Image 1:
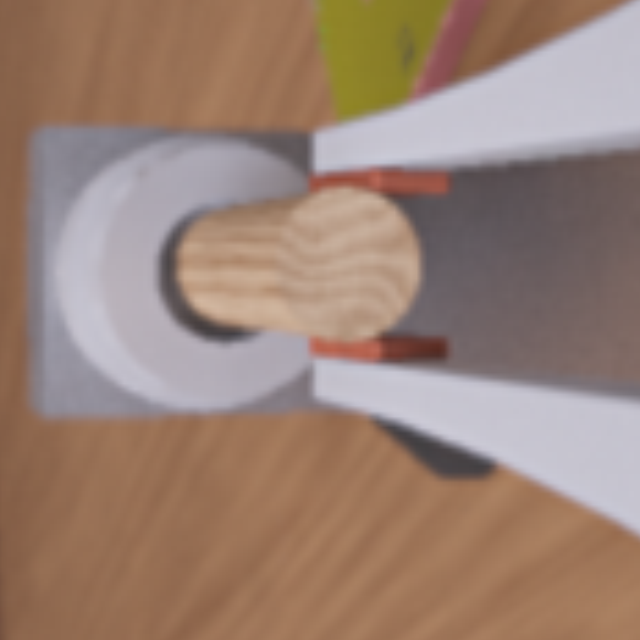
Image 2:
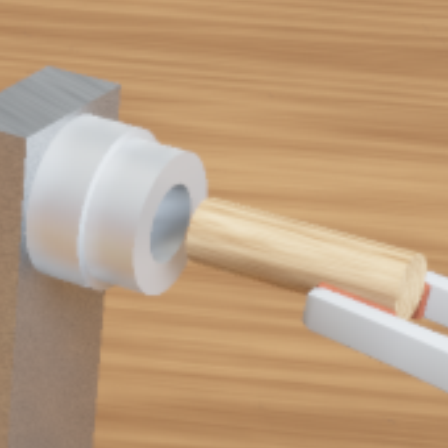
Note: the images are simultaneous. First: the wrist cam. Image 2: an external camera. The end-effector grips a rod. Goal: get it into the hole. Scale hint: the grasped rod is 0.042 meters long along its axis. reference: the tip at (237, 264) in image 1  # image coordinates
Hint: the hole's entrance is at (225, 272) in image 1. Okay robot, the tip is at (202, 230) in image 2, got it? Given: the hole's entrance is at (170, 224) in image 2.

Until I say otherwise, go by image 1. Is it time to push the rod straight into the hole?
Yes. It's lined up and straight, so slide it straight in.
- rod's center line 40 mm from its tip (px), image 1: (341, 264)
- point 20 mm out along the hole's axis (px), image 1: (270, 273)
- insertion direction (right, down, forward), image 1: [-0.28, 0.00, 0.96]
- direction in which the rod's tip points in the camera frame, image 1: [-0.28, 0.00, 0.96]
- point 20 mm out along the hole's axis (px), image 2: (266, 251)
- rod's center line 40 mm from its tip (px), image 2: (401, 285)
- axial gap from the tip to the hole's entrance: 6.3 mm
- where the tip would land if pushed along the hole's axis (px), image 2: (172, 221)
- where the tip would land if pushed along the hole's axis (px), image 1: (224, 264)
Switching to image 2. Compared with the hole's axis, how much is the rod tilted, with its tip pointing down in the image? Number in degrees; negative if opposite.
0.3
